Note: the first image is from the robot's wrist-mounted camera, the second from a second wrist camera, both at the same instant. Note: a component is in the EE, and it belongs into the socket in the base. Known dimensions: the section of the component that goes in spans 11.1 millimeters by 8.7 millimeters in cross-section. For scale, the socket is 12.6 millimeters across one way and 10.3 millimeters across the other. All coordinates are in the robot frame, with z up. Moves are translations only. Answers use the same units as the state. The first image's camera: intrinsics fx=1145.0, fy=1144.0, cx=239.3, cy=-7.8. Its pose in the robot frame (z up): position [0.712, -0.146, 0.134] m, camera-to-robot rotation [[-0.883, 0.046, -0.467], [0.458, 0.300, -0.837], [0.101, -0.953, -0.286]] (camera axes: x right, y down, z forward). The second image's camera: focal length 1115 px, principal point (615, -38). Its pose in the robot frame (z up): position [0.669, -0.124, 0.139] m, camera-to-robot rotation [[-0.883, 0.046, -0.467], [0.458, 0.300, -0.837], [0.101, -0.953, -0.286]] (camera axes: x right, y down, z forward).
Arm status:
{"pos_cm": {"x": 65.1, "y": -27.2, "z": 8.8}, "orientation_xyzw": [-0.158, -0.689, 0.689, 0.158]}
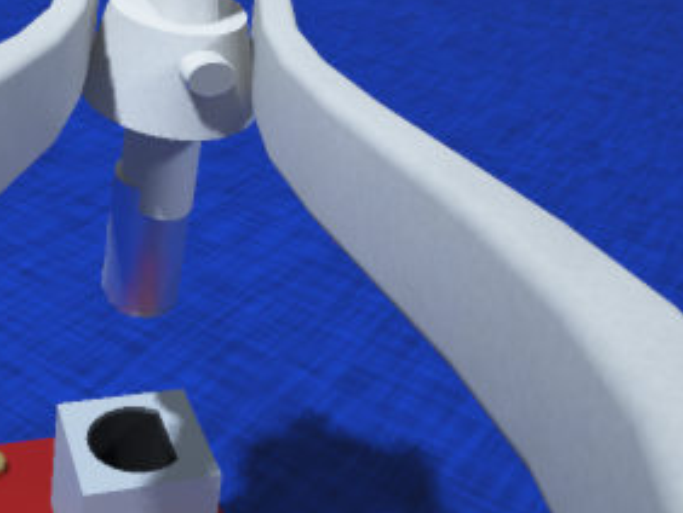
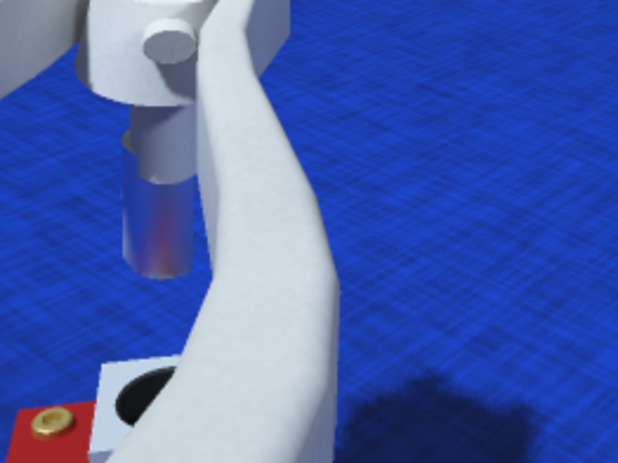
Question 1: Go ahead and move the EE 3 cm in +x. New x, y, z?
{"x": 68.1, "y": -27.2, "z": 8.8}
